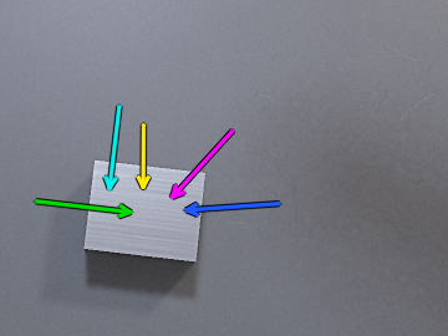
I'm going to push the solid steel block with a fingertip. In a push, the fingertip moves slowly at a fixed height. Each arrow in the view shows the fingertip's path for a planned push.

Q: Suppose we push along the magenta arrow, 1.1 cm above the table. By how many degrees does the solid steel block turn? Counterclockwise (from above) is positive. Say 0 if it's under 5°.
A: -20
